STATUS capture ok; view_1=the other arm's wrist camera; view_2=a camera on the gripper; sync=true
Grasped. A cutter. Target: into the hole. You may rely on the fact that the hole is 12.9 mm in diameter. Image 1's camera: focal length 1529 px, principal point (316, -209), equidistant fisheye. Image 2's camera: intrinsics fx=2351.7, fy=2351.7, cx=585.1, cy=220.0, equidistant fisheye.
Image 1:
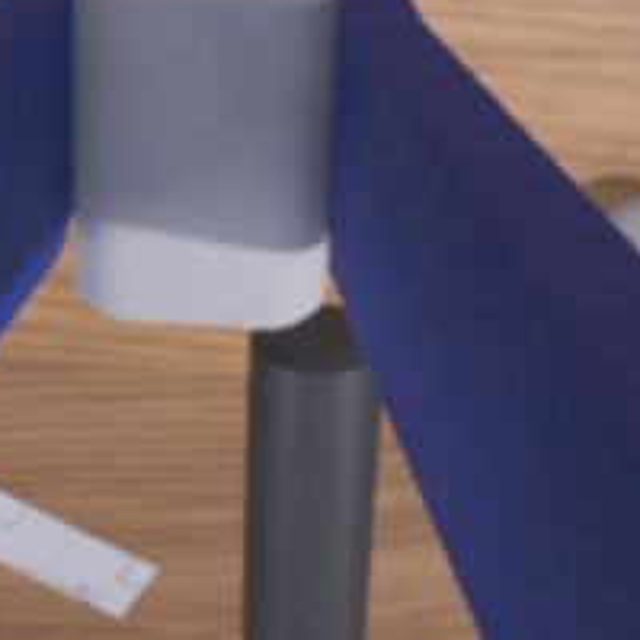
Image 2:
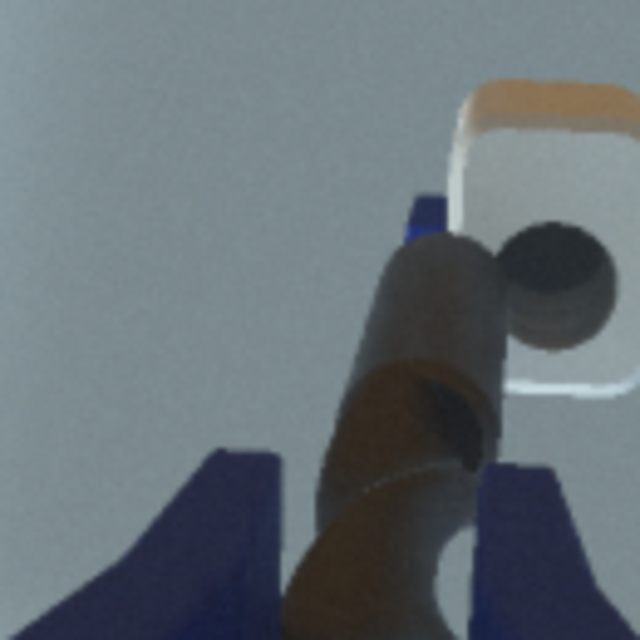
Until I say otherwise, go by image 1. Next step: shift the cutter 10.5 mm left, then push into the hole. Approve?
Yes. It's already straight, so go ahead.
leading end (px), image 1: (318, 327)
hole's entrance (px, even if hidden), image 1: (203, 271)
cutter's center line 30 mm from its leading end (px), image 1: (306, 583)
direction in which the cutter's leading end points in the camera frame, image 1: [0.04, -0.99, -0.15]
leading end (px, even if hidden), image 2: (443, 293)
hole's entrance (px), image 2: (553, 286)
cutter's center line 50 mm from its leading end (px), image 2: (416, 443)
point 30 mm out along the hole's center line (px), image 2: (556, 358)
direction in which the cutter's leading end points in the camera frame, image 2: [-0.02, -0.19, 0.98]
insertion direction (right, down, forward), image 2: [-0.02, -0.17, 0.98]
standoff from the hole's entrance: 5.3 mm
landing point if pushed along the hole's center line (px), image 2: (445, 282)
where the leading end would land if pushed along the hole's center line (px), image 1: (321, 277)

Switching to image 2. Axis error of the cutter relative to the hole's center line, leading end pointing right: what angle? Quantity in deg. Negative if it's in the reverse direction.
0
